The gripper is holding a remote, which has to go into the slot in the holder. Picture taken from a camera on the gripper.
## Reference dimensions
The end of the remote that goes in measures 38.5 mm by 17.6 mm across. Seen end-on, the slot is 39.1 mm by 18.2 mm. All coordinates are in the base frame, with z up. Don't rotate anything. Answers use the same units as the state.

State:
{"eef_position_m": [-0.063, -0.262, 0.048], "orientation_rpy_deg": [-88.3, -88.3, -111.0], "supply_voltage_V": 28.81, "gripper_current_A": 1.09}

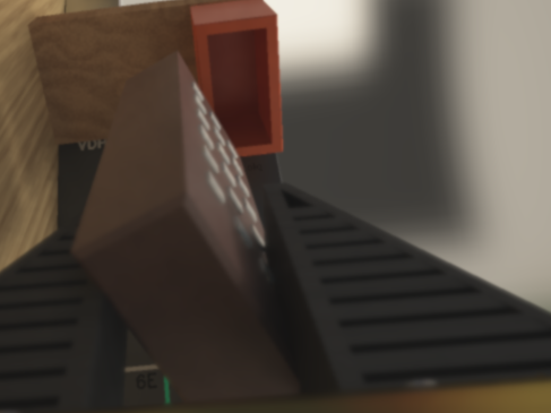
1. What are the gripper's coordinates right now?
[-0.063, -0.262, 0.048]
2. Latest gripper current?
1.09 A
